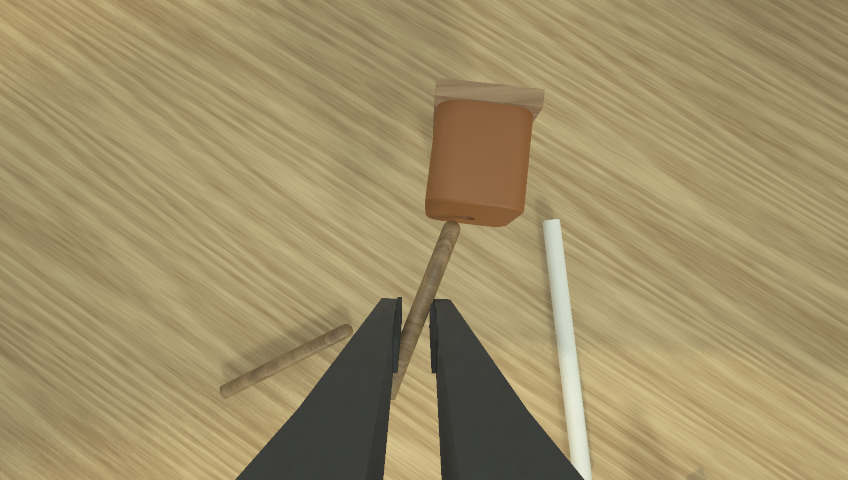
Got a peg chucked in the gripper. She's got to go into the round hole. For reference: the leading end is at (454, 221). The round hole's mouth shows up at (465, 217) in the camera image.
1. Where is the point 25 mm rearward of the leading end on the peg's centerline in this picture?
(424, 298)
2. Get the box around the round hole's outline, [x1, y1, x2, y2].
[455, 215, 475, 219]
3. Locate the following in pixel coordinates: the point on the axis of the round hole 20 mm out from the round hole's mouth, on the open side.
(457, 283)
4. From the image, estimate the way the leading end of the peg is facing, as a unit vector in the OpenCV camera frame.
[0.37, -0.92, 0.10]
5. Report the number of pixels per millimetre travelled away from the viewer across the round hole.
0.6
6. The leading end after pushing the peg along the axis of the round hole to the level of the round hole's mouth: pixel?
(455, 216)
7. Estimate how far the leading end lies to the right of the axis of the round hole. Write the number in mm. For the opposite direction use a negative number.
-3.0
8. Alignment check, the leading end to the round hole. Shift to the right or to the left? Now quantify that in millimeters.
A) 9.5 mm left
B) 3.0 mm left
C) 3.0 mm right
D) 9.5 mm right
C
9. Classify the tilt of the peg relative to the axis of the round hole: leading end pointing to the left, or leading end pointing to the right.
Right
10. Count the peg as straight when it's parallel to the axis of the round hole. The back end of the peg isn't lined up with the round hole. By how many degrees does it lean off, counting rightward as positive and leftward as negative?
-15°
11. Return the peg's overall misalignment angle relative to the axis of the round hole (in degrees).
15
